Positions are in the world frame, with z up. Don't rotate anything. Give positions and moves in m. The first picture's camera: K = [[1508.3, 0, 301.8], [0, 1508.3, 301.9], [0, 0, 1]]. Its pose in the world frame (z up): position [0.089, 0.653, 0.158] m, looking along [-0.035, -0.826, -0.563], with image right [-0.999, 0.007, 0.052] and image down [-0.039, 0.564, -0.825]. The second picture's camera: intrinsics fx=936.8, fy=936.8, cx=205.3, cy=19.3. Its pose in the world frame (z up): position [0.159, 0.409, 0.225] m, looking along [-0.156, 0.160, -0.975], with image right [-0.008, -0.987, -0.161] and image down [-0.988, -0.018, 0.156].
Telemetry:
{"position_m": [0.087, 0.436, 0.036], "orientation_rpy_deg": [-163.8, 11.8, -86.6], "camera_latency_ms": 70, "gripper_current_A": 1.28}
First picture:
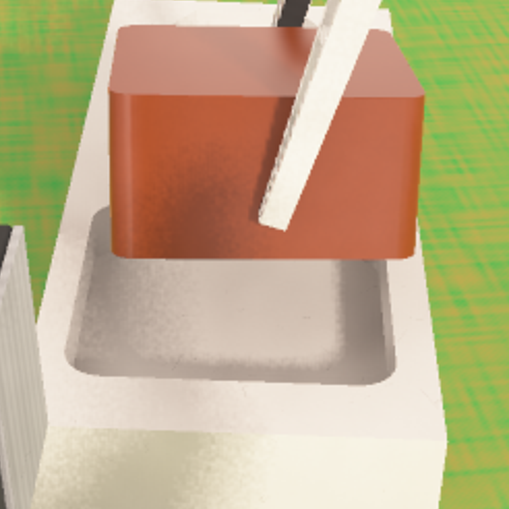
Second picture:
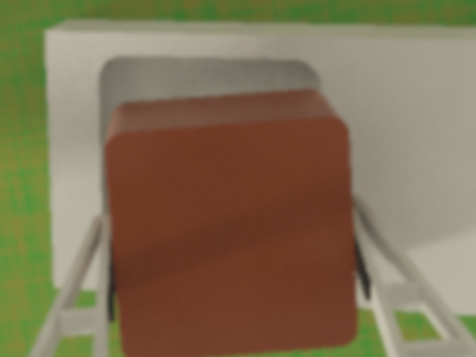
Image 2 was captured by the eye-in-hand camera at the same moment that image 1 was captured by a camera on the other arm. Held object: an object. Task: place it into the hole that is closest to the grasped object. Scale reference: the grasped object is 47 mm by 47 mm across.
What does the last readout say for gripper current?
1.28 A
